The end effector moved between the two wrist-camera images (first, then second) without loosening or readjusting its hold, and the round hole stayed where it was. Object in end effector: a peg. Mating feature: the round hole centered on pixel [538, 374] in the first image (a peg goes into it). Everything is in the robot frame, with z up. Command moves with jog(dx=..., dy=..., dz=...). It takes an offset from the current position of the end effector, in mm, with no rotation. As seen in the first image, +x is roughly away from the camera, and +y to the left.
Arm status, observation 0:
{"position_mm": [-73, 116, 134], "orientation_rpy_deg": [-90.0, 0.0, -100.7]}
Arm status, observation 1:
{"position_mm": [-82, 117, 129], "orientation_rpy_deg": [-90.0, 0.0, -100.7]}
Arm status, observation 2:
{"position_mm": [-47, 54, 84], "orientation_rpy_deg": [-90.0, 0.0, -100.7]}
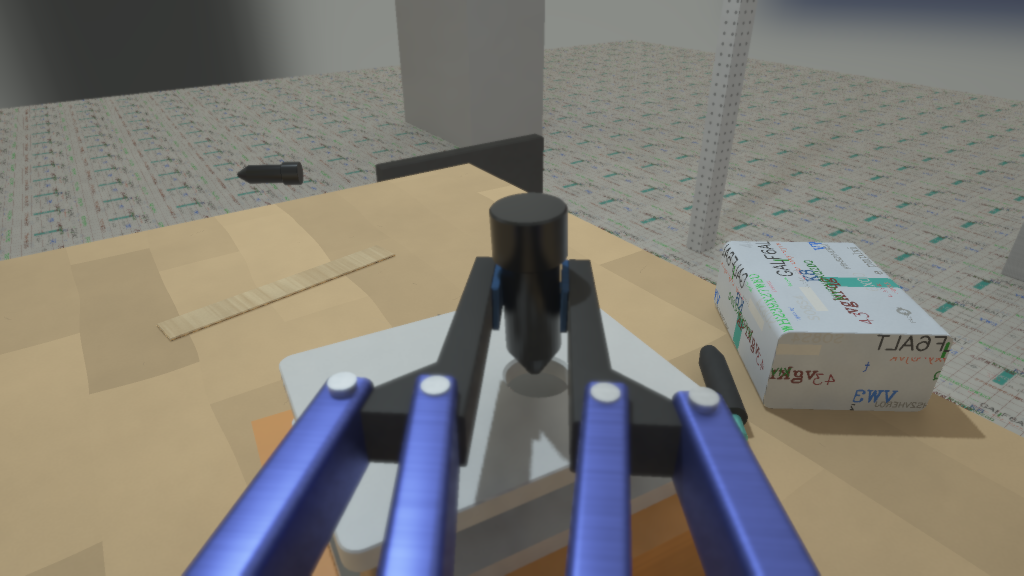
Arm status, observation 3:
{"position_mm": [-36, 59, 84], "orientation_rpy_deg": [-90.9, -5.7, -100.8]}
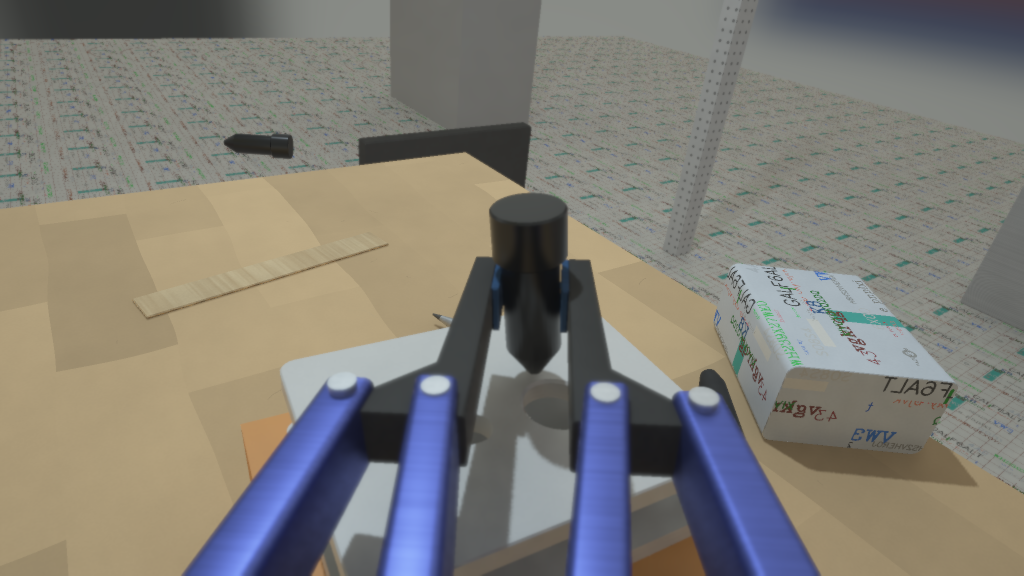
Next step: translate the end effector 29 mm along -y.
jog(dx=0, dy=-29, dz=0)
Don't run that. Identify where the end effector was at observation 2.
[-47, 54, 84]
